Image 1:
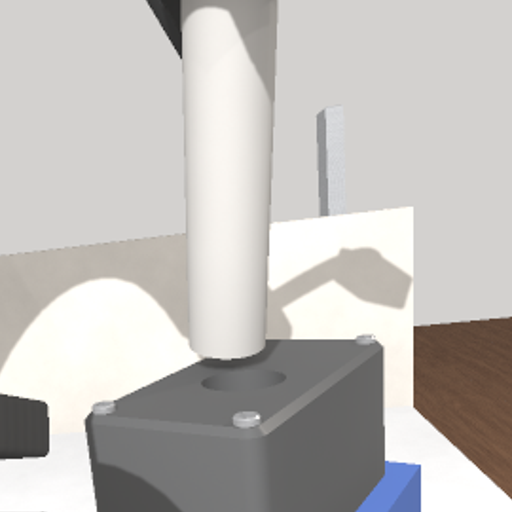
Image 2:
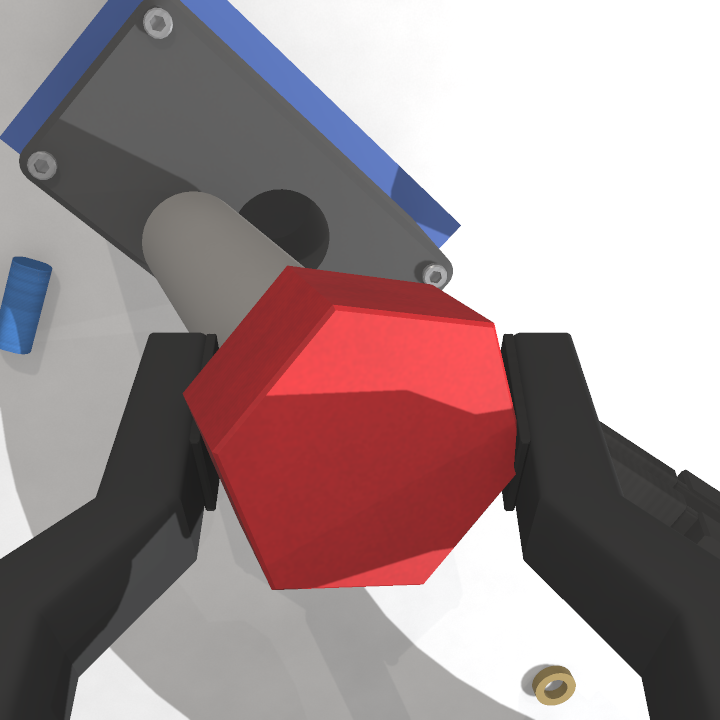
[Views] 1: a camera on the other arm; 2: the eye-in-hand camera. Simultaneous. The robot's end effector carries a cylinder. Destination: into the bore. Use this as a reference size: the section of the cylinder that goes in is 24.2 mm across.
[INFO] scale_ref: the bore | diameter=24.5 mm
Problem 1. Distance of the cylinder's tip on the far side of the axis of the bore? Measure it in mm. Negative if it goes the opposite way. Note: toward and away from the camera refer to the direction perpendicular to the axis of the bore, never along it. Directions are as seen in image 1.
21
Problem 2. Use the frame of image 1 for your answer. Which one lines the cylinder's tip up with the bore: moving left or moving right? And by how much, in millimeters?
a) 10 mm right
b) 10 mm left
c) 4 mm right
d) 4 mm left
c
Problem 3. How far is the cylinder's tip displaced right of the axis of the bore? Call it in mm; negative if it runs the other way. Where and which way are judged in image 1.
-4
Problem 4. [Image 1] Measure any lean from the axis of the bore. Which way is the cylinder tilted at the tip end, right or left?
Left
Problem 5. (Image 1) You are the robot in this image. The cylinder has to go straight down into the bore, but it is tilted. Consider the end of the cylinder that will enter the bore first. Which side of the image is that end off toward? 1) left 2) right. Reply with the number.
1
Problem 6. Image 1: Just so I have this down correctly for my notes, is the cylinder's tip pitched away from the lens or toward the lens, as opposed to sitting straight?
Away
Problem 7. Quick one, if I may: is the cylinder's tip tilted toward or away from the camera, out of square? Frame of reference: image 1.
Away
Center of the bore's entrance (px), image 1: (243,379)
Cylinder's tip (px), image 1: (226,343)
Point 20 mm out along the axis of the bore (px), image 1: (238,311)
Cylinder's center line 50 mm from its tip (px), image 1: (227,179)
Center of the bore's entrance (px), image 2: (280,237)
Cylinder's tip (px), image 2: (193,242)
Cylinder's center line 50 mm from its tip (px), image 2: (247,303)
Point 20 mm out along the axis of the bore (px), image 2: (287,260)
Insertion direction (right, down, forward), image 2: [-0.15, -0.39, 0.91]
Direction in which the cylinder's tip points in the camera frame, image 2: [-0.37, -0.35, 0.86]
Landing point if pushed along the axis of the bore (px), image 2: (194,234)
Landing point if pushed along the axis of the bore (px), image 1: (228,365)
